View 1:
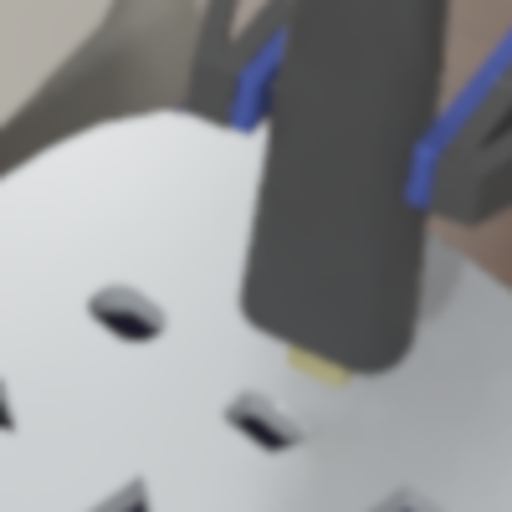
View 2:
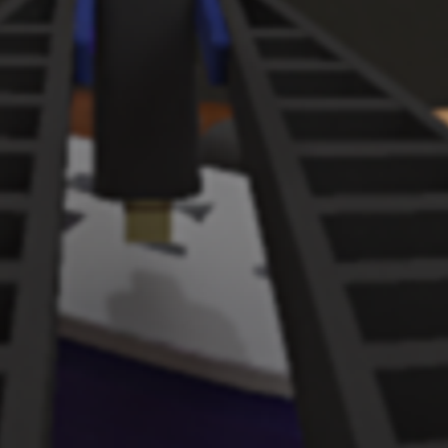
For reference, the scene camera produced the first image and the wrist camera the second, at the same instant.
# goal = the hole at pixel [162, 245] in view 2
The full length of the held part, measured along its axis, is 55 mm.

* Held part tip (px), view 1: [320, 364]
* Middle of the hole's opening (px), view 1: [263, 421]
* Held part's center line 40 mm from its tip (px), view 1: [363, 55]
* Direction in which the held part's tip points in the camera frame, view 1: [-0.05, 0.64, 0.77]
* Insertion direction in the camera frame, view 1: [0.04, 0.72, 0.69]
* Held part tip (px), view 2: [147, 239]
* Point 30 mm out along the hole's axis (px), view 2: [192, 40]
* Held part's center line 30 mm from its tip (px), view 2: [144, 18]
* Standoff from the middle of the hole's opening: 3.2 mm
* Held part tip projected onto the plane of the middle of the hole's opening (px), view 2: [144, 259]
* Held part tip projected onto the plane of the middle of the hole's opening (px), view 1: [321, 390]
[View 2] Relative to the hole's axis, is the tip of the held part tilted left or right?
Right
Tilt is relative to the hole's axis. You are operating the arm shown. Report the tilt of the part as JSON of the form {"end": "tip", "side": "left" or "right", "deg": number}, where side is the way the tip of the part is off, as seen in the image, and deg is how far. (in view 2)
{"end": "tip", "side": "right", "deg": 8}
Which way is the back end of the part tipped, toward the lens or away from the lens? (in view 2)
Away from the lens
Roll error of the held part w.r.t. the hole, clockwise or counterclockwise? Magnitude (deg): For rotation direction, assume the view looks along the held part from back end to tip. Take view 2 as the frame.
Counterclockwise, 21 degrees
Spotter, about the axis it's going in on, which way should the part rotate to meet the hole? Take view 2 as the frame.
Clockwise
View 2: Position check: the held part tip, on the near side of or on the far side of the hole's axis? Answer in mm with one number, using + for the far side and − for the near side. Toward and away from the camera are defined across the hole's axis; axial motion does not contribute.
-5.4
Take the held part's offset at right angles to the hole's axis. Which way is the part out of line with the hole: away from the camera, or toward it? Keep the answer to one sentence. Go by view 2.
It is out of line toward the camera.
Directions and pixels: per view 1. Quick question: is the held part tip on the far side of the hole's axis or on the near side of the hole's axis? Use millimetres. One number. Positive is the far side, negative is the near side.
3.3
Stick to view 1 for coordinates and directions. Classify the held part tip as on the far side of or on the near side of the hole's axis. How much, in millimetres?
Far side, 3.3 mm
